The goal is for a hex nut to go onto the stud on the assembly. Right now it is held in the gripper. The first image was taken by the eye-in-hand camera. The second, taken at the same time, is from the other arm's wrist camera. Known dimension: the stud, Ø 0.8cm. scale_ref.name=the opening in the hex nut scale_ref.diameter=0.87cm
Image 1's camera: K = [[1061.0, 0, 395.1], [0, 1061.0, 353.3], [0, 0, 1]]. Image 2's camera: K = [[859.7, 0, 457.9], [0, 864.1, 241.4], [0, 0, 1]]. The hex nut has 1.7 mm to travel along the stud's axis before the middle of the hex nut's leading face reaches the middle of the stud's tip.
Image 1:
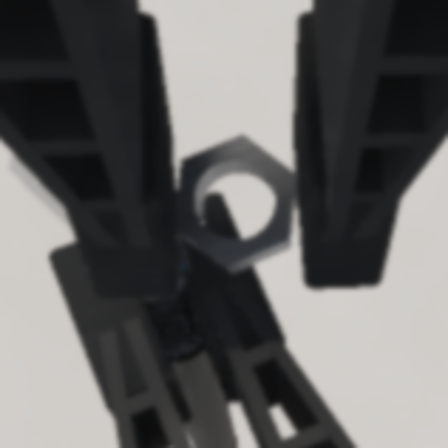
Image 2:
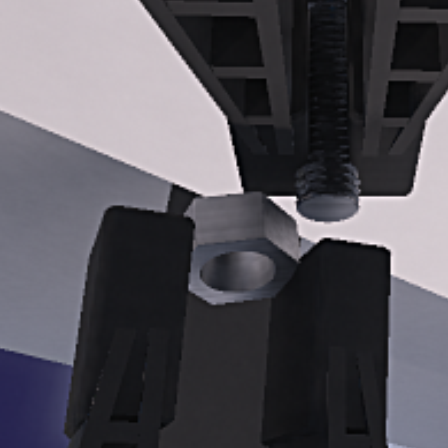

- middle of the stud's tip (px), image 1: (151, 254)
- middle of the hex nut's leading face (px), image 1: (239, 210)
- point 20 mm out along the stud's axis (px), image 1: (126, 182)
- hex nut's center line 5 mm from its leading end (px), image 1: (236, 202)
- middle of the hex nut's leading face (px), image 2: (234, 225)
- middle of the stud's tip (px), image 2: (327, 209)
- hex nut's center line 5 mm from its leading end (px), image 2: (237, 259)
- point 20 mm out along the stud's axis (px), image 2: (328, 369)
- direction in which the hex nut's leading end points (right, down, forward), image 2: [-0.21, -0.81, 0.54]
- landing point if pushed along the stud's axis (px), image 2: (235, 212)
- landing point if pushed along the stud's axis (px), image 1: (240, 216)
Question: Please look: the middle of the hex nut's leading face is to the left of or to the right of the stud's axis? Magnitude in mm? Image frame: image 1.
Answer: right, 11 mm
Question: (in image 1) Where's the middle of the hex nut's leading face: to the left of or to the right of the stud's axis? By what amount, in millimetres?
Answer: right, 11 mm
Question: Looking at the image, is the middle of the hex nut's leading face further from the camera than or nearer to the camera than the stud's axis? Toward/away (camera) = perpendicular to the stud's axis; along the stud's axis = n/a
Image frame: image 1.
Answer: further
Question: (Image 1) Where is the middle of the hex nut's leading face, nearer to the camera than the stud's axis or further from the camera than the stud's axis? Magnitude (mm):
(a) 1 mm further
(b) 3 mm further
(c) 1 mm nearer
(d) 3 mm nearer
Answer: b
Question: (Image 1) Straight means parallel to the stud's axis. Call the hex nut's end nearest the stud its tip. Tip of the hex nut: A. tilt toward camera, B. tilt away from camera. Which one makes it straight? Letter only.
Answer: A
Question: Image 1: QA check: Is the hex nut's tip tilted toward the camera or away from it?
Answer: The tip is tilted 12° away from the camera.
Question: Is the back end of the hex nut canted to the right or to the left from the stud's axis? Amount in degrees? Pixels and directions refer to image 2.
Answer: right, 6°
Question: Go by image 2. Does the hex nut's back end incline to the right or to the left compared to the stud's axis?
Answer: right
